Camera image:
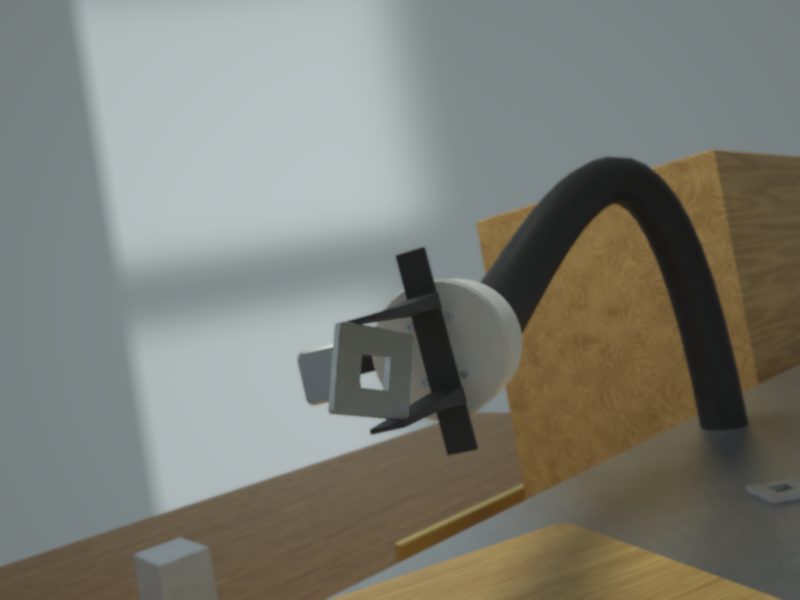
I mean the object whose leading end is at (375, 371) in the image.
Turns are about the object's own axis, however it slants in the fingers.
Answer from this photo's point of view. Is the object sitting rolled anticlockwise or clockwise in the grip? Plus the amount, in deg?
Clockwise, 19°
